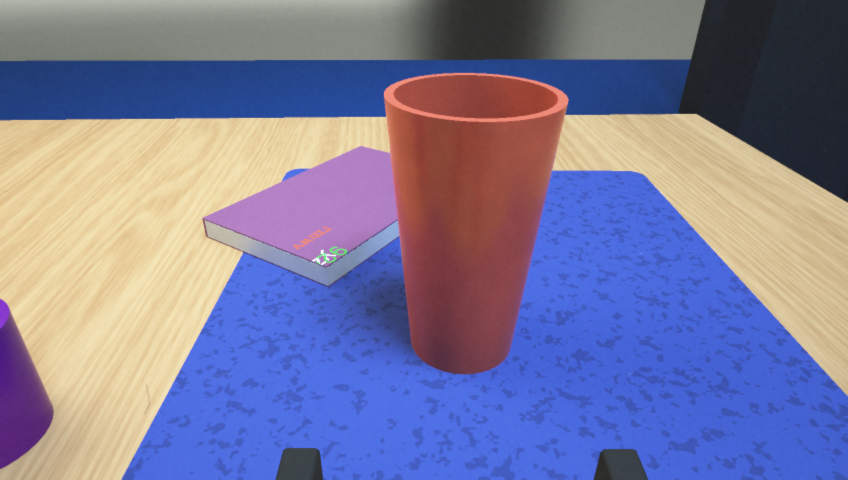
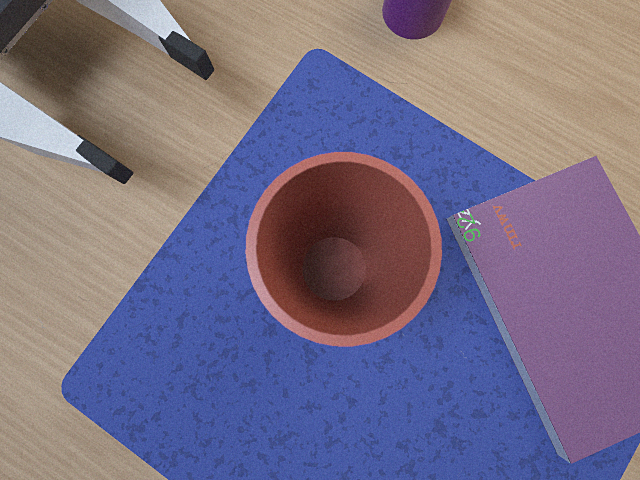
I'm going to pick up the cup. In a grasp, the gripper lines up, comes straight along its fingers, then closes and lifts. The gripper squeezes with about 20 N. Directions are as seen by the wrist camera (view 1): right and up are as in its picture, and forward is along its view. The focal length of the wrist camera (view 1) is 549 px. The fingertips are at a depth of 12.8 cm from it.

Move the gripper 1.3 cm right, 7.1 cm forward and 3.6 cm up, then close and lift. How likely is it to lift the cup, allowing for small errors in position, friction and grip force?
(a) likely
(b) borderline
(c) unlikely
c
